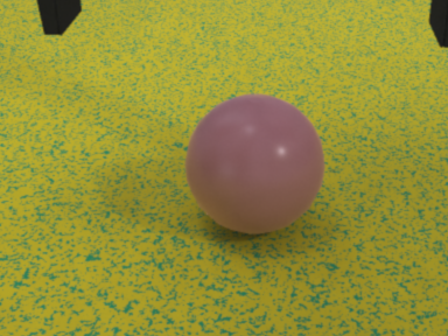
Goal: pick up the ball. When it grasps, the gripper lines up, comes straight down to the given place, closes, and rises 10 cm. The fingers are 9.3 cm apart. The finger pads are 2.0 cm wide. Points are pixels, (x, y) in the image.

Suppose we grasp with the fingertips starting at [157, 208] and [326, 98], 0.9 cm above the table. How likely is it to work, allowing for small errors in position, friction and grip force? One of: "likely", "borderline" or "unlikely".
unlikely
